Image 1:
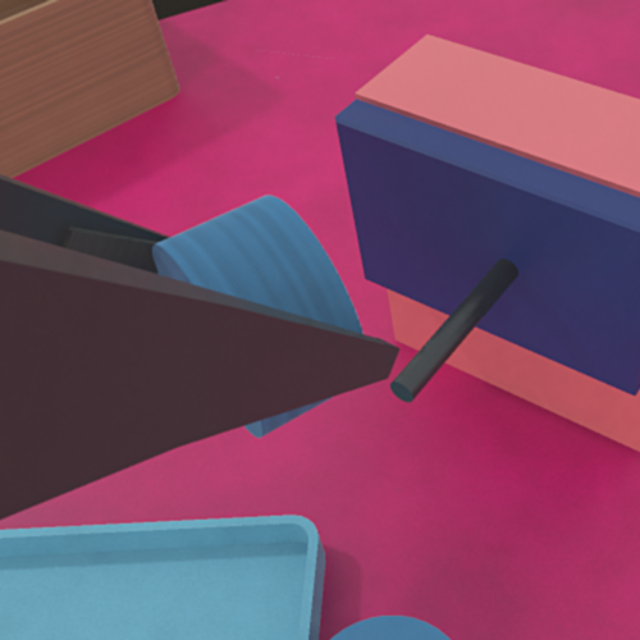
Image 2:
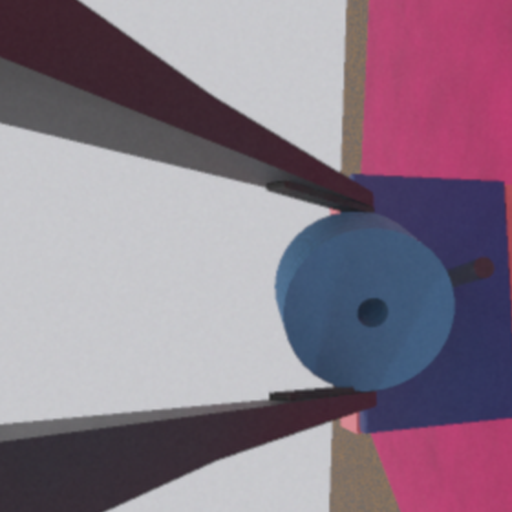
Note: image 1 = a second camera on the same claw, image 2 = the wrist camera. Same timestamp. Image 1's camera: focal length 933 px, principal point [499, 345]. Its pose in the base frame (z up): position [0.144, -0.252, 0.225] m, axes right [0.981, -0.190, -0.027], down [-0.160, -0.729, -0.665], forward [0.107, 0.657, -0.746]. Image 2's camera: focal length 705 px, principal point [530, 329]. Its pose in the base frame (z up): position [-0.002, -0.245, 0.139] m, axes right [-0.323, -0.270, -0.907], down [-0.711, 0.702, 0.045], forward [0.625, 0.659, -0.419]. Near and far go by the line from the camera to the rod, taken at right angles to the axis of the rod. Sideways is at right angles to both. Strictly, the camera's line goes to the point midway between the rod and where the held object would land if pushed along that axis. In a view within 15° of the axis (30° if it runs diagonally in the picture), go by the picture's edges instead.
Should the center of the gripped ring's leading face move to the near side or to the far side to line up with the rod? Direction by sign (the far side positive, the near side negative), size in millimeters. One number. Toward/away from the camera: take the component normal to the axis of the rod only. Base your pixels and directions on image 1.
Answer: 29.8

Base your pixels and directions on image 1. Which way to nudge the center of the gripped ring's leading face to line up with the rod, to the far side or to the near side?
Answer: far side

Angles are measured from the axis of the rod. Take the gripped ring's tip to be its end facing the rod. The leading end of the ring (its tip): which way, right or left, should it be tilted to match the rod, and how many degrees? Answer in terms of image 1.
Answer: Left, 18°

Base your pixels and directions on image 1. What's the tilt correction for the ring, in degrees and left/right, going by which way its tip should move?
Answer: 18° left

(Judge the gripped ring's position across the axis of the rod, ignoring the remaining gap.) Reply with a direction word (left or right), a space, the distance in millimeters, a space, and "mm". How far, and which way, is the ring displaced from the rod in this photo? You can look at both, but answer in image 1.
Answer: left 26.8 mm

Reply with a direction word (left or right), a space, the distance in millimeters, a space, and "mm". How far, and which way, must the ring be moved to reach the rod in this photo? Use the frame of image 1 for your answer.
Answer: right 26.8 mm
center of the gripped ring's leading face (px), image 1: [313, 290]
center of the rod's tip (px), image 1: [401, 392]
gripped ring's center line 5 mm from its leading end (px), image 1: [289, 302]
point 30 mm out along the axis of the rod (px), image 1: [316, 491]
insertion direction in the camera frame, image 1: [0.52, -0.65, 0.56]
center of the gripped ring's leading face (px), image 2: [355, 286]
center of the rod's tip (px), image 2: [484, 267]
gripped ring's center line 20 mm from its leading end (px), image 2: [371, 310]
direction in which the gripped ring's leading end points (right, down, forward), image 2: [-0.40, -0.32, 0.86]
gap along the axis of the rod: 12.5 mm
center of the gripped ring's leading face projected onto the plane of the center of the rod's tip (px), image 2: [346, 291]
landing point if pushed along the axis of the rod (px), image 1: [354, 250]
